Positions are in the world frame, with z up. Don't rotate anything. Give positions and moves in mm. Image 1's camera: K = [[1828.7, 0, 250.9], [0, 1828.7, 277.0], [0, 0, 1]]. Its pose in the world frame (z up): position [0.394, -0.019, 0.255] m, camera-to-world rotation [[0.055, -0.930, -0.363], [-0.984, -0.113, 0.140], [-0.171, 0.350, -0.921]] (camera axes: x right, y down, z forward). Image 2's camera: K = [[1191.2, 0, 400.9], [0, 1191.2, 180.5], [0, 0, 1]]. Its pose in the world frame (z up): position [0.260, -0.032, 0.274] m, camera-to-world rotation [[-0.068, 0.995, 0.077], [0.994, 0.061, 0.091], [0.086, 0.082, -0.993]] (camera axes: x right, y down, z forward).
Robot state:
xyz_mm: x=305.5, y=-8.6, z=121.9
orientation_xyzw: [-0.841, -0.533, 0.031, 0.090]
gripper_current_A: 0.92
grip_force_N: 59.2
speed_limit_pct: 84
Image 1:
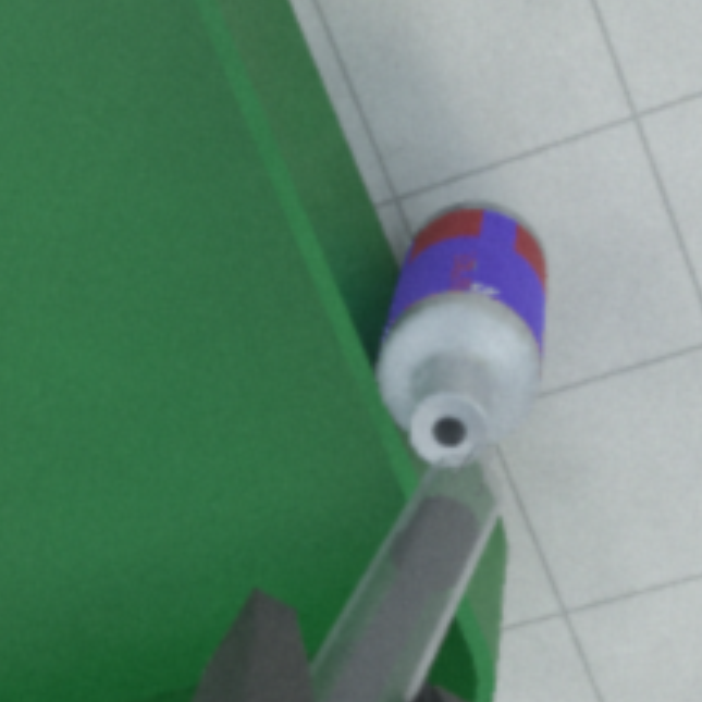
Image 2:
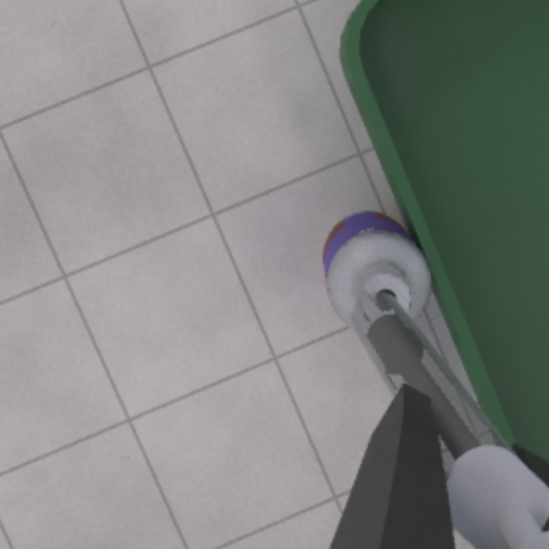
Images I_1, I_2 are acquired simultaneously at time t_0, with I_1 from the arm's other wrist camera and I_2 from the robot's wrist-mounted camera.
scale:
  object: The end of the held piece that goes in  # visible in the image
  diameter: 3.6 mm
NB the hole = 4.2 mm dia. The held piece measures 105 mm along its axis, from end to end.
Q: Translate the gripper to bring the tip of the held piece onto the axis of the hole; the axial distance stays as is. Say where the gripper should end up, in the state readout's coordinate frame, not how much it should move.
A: x=306.2, y=-4.3, z=121.9
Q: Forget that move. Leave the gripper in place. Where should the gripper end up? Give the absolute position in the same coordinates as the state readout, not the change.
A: x=305.5, y=-8.6, z=121.9
